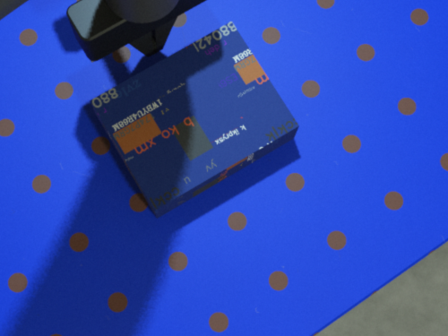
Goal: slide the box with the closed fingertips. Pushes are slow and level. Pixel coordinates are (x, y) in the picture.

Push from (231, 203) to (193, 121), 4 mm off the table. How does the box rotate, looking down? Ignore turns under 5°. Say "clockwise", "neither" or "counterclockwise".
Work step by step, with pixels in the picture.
In the picture, it goes mostly up.
The center of mass is at (194, 119). Projected to the push's height, it's at (194, 124).
The push's line passes through the center of mass.
Pushing up, through the center of mass, slides it with almost no turn.
Answer: neither
